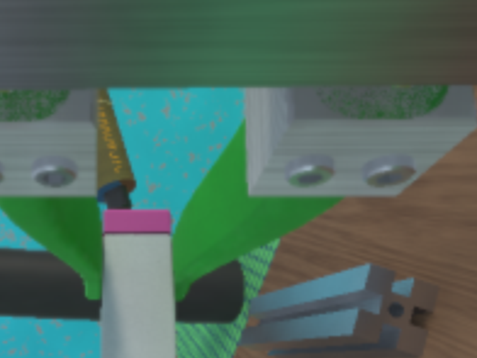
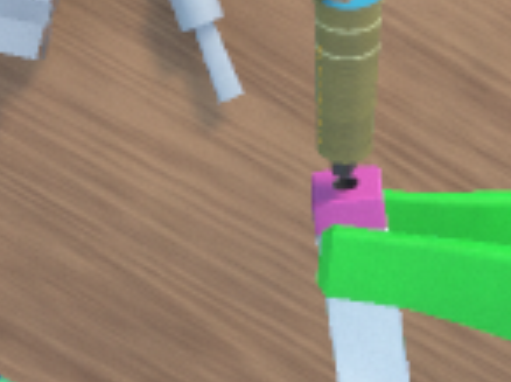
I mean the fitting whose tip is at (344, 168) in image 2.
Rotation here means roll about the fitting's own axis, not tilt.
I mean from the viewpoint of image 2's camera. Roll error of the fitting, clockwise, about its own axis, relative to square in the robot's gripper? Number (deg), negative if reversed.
+25.1

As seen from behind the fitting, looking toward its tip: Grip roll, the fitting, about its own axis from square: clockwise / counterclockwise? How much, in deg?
clockwise, 25.1°

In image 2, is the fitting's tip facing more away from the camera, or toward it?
away

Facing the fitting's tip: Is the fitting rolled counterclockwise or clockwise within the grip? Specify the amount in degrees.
counterclockwise, 25.1°
